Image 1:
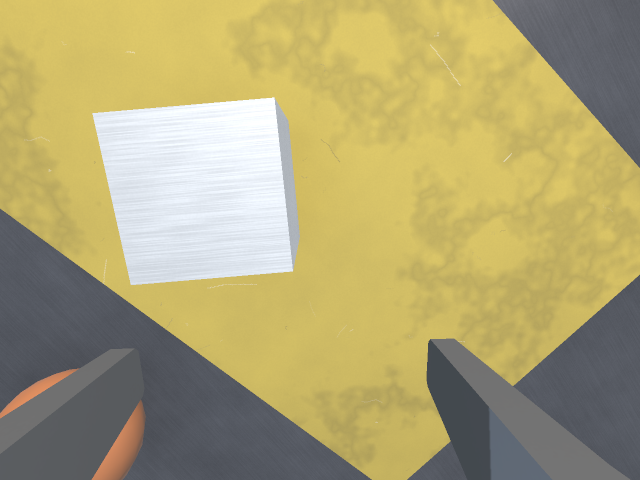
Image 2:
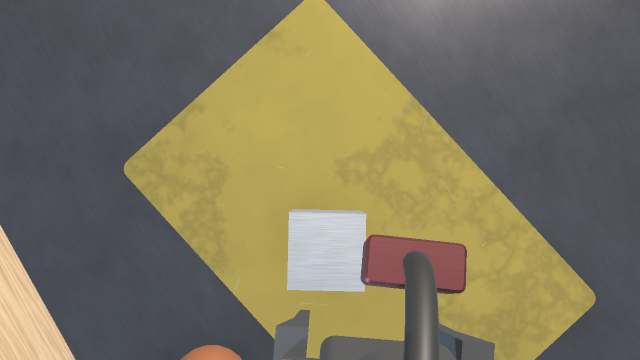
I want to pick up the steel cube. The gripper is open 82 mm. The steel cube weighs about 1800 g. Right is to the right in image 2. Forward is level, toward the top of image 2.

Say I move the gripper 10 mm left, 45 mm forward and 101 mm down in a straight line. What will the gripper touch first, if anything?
The steel cube
